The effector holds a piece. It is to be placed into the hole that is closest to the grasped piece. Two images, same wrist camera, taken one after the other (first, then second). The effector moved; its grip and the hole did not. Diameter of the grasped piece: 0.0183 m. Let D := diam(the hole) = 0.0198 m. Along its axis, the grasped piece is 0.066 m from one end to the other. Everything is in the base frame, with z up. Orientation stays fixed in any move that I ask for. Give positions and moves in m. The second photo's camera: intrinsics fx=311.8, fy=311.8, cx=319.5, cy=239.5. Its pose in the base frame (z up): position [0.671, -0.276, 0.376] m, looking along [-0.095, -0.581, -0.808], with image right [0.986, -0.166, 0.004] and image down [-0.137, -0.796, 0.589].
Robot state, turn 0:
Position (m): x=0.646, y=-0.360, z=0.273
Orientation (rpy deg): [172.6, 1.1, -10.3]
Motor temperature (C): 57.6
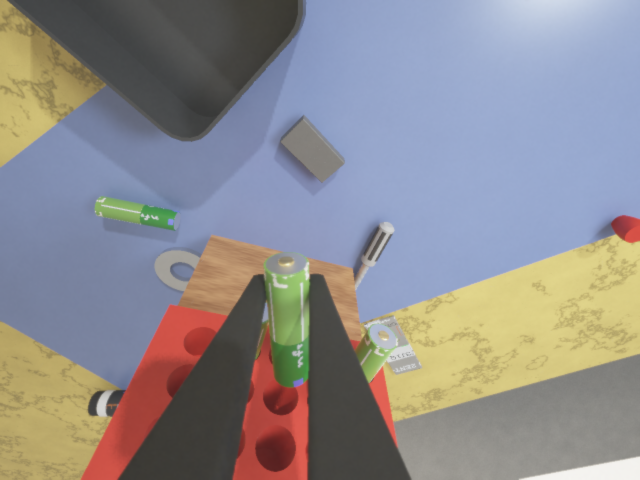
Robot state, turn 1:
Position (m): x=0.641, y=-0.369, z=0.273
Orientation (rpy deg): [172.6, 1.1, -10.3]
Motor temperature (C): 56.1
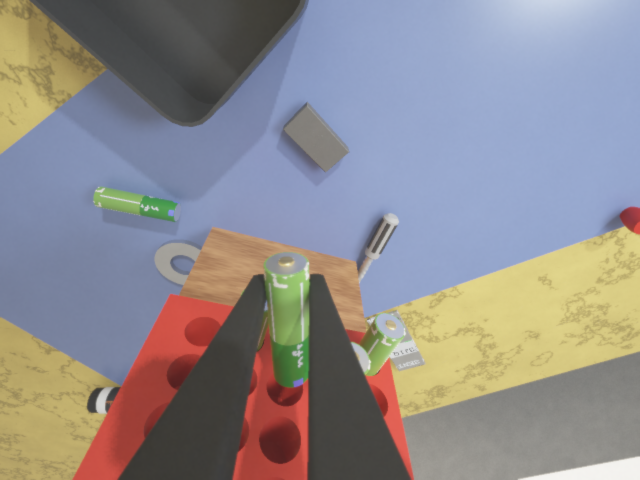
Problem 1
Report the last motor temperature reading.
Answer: 56.1 C
